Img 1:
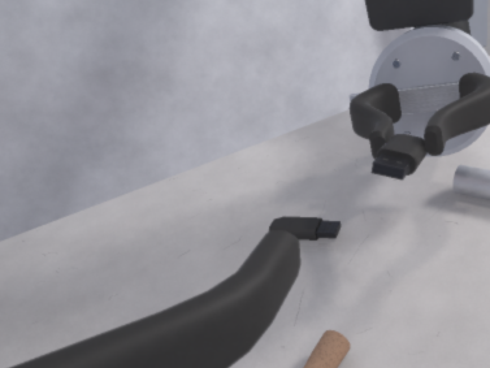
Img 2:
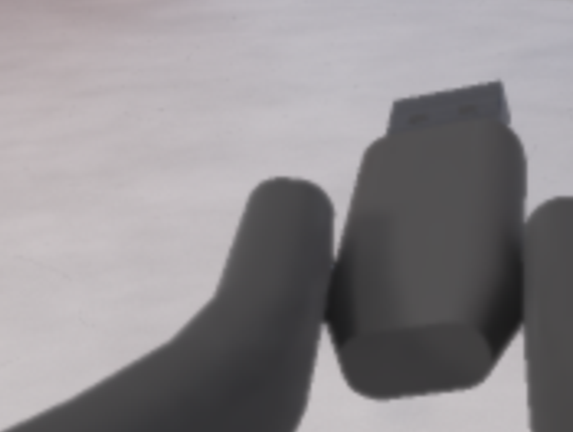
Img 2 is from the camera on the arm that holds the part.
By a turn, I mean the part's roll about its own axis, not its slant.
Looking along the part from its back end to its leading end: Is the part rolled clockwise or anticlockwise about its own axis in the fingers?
Anticlockwise

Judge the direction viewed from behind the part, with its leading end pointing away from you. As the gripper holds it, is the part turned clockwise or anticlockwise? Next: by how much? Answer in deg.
Anticlockwise, 17 degrees

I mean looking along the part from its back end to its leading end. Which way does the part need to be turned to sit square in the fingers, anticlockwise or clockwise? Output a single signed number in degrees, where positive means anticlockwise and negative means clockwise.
-17

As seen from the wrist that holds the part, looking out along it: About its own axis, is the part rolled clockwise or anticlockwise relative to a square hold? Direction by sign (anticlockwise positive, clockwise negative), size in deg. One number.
17
